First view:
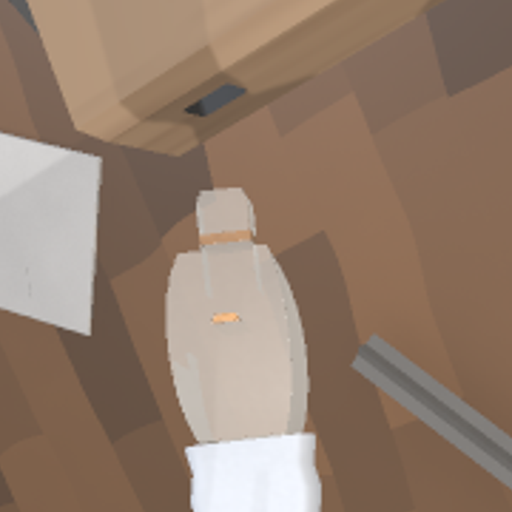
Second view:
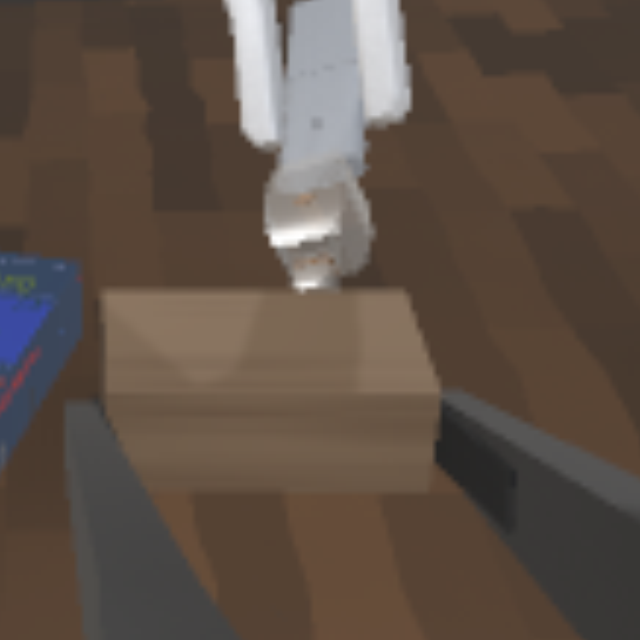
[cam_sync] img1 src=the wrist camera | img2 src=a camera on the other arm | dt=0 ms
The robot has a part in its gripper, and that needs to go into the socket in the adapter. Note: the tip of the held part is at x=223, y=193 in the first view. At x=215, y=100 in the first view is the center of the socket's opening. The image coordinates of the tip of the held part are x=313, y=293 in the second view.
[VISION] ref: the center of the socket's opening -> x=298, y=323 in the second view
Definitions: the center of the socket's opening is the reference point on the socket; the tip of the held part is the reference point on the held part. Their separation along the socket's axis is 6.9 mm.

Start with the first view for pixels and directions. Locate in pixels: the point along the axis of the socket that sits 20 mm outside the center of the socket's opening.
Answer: x=297, y=327
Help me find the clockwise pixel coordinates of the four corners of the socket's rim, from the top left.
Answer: x=181, y=111, x=226, y=83, x=249, y=90, x=204, y=117
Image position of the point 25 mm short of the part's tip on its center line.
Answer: x=254, y=478
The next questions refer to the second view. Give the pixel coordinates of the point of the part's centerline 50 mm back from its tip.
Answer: x=327, y=49
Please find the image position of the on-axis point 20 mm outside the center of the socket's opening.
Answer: x=277, y=235
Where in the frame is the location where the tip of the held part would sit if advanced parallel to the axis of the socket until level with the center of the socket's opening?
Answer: x=322, y=326
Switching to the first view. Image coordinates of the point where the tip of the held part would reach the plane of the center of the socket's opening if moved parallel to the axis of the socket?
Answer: x=195, y=115
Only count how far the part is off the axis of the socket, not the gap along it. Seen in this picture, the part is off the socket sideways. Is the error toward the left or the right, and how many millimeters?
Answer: Toward the left, 2 mm
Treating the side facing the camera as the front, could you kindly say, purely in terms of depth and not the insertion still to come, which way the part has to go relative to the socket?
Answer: Toward the front
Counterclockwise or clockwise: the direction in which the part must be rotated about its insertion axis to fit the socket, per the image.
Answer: counterclockwise
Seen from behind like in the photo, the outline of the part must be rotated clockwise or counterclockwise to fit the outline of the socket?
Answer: counterclockwise
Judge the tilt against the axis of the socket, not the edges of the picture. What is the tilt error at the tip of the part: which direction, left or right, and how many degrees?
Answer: Right, 14°
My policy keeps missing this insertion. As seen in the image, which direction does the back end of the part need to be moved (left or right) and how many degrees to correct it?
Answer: Right, 14 degrees
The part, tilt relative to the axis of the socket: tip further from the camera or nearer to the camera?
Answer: Further
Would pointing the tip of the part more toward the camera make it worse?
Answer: No
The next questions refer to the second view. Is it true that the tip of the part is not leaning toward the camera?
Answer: Yes
